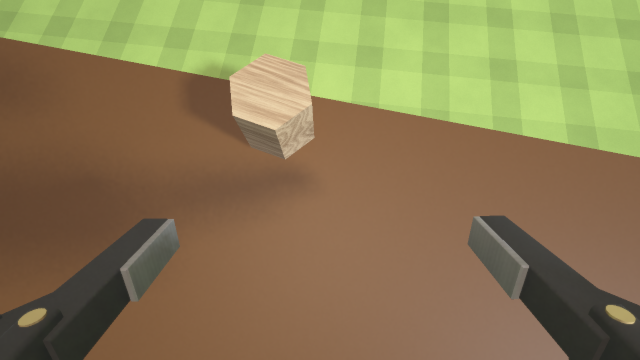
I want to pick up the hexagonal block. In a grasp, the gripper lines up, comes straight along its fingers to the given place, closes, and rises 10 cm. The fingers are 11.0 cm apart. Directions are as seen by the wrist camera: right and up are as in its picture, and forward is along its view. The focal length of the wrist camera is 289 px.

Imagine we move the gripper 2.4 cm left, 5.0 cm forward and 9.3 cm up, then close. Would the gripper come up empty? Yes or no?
Yes
